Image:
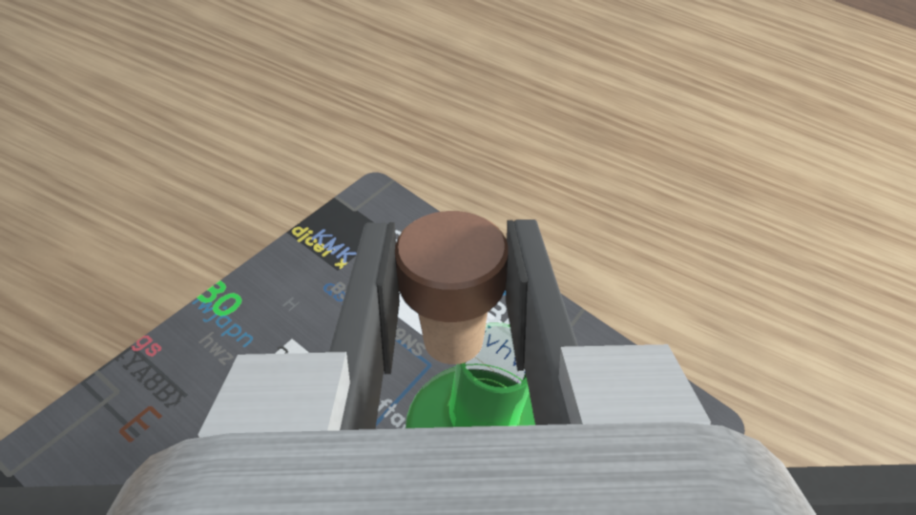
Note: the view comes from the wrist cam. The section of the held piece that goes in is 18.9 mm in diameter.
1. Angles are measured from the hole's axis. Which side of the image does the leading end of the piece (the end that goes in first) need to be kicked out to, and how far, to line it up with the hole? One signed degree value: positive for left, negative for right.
6.4°
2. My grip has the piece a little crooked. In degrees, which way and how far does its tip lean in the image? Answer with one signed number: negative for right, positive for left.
-6.4°
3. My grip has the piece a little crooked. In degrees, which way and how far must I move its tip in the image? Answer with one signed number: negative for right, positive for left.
6.4°
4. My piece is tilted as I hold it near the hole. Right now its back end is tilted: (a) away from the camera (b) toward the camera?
a
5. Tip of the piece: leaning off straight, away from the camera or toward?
Toward
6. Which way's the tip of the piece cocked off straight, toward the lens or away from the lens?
Toward
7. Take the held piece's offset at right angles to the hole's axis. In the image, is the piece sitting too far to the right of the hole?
No
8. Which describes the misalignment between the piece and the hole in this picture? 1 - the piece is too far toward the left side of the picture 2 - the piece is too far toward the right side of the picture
1
